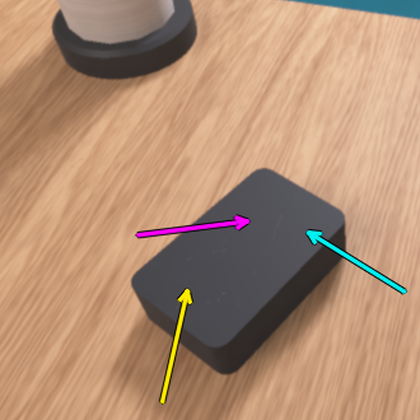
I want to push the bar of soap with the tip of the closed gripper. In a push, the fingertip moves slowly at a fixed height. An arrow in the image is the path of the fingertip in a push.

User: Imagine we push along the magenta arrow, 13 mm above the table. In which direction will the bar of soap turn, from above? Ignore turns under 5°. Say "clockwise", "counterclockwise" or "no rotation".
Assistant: clockwise
